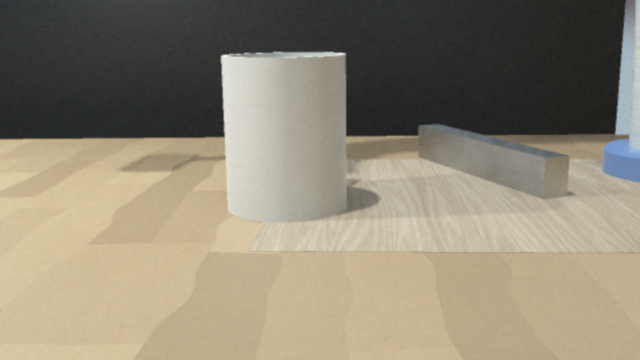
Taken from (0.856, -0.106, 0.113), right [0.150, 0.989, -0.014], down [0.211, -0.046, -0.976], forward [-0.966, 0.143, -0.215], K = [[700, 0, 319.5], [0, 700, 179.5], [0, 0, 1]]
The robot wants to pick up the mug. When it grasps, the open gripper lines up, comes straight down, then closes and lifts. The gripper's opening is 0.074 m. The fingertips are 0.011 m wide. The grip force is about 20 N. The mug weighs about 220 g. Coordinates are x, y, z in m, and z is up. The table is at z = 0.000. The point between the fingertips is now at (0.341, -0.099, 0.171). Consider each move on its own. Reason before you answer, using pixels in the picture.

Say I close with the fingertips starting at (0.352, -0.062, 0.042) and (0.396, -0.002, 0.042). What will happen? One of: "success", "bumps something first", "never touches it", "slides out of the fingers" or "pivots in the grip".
Open fingertips: (276, 126) and (370, 132)
Their height above the table: 0.042 m
Way in: clear.
The fingers overlap it by 0.042 m from their tips.
Width at the pads: 0.011 m
Once gripped, the pads press on it head-on.
Weight: about 220 g
Center of mass: (290, 140), 0.051 m horizontally from the middle of where it's gripped
The pads can hold that.
Answer: success

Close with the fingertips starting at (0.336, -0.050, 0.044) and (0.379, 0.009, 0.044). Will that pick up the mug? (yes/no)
Open fingertips: (290, 121) and (381, 126)
Their height above the table: 0.044 m
Way in: clear.
Between the pads: nothing. They close 0.005 m to the side of it.
Answer: no
